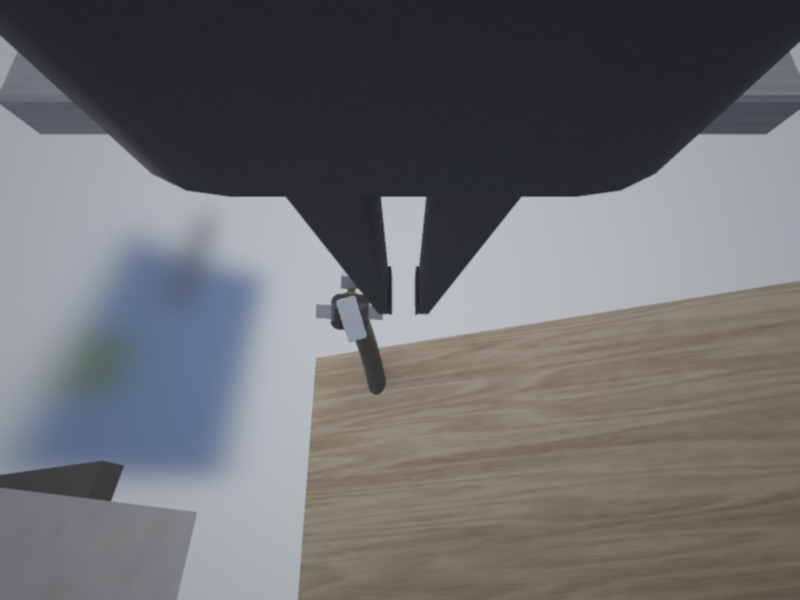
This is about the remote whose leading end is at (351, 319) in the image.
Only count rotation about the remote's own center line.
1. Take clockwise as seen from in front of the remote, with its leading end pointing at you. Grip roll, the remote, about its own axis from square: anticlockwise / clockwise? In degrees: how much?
anticlockwise, 18.3°
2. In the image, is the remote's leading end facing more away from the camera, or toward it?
toward
